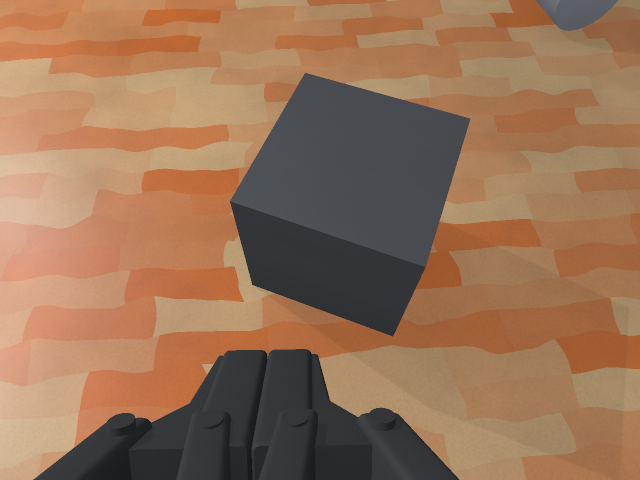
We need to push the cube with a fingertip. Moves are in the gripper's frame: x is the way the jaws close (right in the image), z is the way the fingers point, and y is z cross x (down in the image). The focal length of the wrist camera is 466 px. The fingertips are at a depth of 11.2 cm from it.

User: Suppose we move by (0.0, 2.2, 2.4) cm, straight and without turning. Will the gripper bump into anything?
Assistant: No
